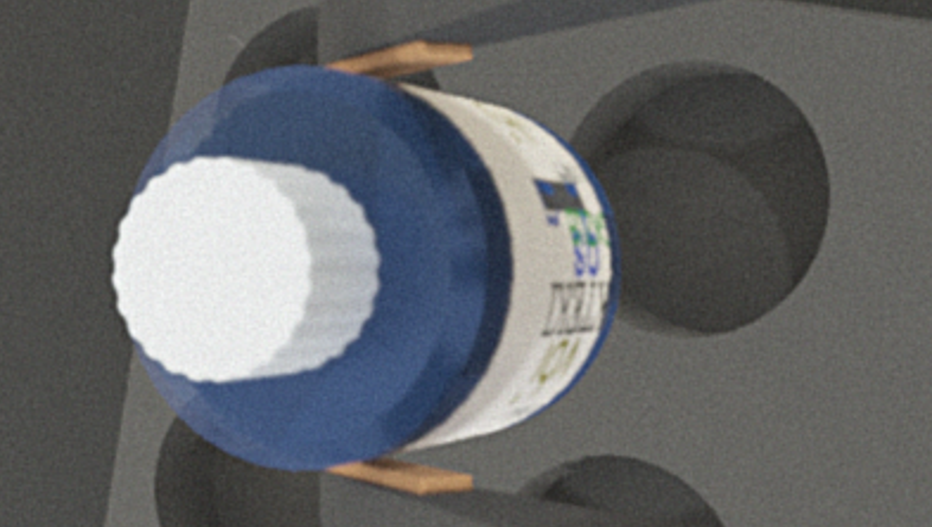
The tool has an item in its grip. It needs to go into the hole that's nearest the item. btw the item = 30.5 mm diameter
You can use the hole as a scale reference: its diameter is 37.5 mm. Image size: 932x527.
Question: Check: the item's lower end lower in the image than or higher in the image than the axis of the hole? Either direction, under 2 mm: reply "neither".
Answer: lower

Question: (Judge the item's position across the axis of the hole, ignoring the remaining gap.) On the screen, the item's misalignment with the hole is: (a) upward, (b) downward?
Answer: (b) downward

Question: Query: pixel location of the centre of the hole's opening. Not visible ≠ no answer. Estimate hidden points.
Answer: (688, 200)

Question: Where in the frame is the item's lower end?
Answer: (469, 269)

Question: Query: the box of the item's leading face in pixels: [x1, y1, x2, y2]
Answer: [341, 128, 605, 408]

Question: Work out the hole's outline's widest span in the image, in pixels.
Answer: 281 px

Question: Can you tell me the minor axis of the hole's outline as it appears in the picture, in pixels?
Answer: 270 px

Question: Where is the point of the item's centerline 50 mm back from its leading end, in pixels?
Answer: (228, 269)

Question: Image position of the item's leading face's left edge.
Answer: (340, 269)

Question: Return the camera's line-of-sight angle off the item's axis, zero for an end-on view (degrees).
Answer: 20°

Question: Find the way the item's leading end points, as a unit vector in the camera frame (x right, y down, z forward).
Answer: [0.41, -0.07, 0.91]

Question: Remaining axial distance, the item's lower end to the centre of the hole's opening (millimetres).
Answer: Can't tell exactly when looking along the axis: about 79 to 106 mm. A side view would settle it.

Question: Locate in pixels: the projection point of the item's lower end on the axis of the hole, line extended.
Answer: (473, 170)

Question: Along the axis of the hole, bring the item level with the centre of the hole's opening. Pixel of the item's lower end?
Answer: (685, 268)

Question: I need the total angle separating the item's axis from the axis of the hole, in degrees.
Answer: 0°
